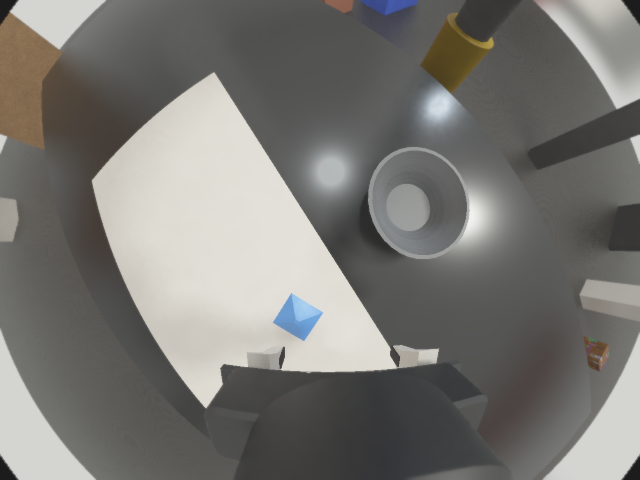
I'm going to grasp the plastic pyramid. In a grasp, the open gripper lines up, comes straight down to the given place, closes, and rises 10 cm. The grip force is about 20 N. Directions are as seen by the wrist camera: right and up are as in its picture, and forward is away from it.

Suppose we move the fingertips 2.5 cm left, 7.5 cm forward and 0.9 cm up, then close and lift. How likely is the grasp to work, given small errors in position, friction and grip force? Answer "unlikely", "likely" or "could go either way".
unlikely

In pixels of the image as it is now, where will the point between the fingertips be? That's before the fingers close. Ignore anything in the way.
[306, 308]

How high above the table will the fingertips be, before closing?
1.4 cm
